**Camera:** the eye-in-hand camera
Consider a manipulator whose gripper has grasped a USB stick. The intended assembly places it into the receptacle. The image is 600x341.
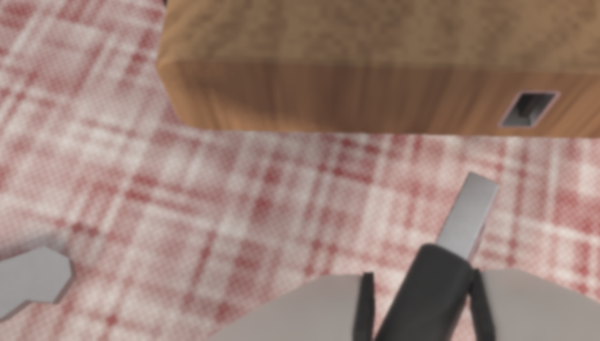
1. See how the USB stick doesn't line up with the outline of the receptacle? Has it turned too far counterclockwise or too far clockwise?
counterclockwise

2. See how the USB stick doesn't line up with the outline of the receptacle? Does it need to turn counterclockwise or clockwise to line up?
clockwise

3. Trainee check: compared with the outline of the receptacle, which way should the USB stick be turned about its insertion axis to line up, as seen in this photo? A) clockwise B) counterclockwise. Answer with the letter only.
A

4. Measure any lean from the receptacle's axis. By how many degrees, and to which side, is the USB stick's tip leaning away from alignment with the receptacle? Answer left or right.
26 degrees, right

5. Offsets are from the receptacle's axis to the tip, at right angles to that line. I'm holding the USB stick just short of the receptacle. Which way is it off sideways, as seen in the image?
Left.

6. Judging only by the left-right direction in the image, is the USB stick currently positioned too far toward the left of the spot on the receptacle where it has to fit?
Yes

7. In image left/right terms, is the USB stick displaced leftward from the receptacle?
Yes

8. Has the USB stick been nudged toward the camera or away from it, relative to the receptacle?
Away from it

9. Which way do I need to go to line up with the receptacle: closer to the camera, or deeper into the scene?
Closer to the camera.

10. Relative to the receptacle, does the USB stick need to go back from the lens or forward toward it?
Forward toward the lens, 4.8 mm.

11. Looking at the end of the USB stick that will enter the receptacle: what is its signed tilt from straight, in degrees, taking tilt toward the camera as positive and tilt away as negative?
-16°

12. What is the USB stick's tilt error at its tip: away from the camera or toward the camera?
The tip is off by 16° away from the camera.
